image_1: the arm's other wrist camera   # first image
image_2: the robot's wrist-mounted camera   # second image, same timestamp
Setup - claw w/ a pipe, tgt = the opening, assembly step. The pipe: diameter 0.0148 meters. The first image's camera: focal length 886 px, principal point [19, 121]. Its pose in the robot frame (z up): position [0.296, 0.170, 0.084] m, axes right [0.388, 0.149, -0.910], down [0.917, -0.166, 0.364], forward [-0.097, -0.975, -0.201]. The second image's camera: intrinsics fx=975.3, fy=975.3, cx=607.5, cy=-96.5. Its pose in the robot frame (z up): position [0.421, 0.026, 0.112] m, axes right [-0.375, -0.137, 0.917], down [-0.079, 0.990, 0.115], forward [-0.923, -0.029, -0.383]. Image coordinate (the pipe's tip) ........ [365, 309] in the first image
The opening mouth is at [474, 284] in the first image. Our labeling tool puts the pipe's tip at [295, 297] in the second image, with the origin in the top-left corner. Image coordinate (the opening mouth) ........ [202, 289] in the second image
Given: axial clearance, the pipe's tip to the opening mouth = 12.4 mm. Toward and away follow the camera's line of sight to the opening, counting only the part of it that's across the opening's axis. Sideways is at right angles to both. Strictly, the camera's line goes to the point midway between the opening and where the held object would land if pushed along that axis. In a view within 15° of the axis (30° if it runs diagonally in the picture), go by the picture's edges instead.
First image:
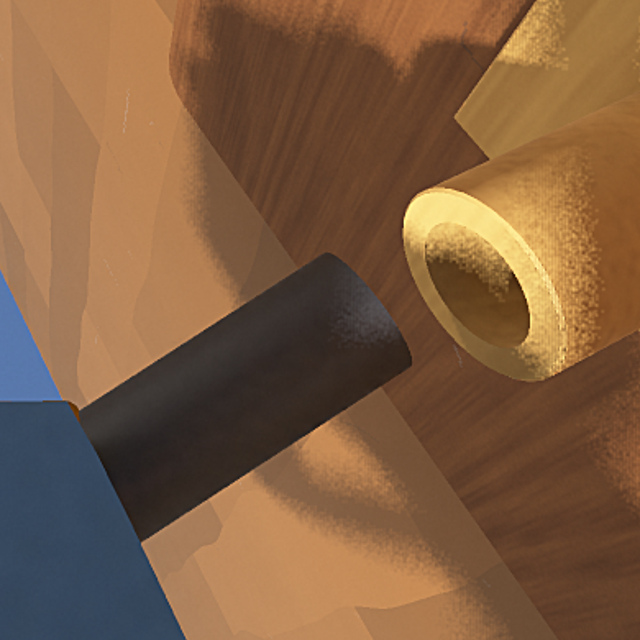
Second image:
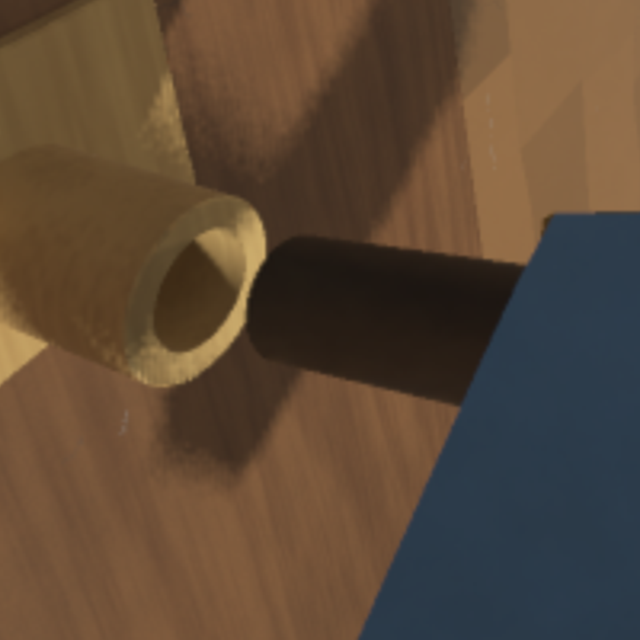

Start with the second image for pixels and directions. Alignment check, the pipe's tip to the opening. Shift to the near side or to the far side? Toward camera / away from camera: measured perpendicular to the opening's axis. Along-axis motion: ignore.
Near side
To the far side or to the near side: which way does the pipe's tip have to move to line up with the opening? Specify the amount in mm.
1.4 mm to the near side
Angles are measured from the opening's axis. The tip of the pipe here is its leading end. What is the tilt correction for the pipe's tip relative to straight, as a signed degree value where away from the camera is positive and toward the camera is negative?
-13°
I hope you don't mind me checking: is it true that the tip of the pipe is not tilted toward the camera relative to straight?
Yes
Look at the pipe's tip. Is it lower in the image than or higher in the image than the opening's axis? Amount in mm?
2.6 mm higher
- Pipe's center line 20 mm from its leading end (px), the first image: [214, 406]
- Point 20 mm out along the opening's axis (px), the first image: [324, 359]
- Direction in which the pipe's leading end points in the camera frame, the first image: [0.85, -0.53, 0.03]
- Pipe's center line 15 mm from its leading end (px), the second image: [384, 314]
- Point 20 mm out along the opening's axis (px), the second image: [330, 334]
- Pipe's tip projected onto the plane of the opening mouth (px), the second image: [218, 271]
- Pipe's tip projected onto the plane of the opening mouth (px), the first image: [455, 264]
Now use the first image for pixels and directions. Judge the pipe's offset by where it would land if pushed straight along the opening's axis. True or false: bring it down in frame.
True
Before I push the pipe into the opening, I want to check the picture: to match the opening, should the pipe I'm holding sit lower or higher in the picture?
lower
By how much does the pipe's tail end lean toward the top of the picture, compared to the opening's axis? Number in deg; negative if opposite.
-6
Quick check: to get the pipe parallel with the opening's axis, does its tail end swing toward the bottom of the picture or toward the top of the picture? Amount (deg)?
6 degrees up
